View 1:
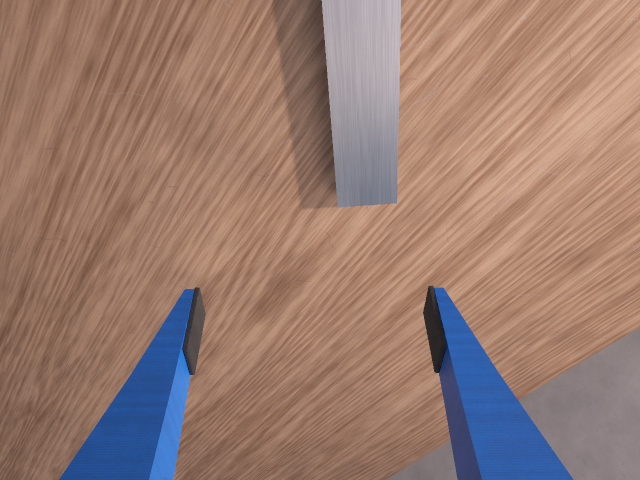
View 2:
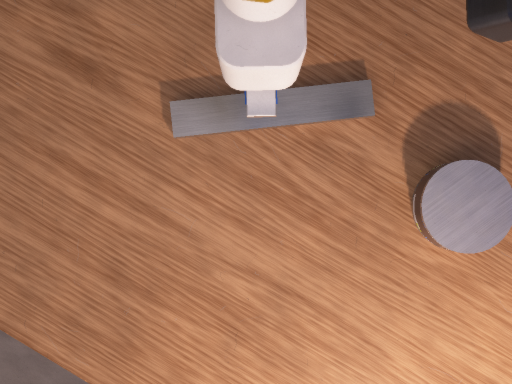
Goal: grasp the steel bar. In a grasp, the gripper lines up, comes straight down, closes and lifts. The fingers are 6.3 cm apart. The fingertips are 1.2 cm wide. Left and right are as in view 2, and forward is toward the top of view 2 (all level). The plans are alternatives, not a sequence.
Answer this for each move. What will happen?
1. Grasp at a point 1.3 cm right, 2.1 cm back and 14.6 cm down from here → It's held firmly, and lifts cleanly.
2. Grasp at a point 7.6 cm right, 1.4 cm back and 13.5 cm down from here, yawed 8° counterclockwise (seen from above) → The fingers miss it, and close on air.
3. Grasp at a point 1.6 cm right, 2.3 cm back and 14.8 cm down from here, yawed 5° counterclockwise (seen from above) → It's held firmly, and lifts cleanly.
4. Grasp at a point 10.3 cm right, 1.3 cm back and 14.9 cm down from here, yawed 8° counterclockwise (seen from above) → It swings in the fingers, since they grip too far from its center of mass.
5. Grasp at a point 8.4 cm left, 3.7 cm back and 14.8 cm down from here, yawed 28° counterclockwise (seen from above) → It slips out as the fingers close.
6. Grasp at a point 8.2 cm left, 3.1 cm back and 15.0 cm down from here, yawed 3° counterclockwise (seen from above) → It swings in the fingers, since they grip too far from its center of mass.
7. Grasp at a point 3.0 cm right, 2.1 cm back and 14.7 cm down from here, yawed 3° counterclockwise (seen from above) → It's held firmly, and lifts cleanly.
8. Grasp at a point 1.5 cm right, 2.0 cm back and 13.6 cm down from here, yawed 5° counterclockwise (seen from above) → The fingers miss it, and close on air.
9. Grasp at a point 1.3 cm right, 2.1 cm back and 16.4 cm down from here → A finger hits the table on the way in.
